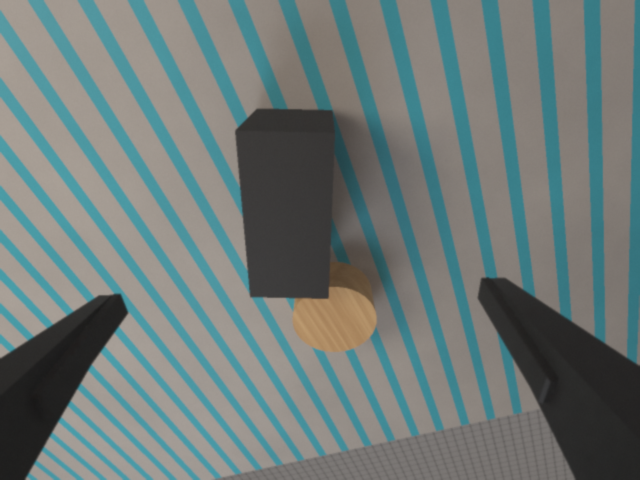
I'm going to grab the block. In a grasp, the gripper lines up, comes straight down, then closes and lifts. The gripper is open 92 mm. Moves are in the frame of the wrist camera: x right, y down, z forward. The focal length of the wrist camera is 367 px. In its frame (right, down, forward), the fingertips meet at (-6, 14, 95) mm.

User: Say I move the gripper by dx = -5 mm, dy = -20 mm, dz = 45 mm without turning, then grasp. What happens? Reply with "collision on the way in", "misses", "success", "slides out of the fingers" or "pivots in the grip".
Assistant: misses
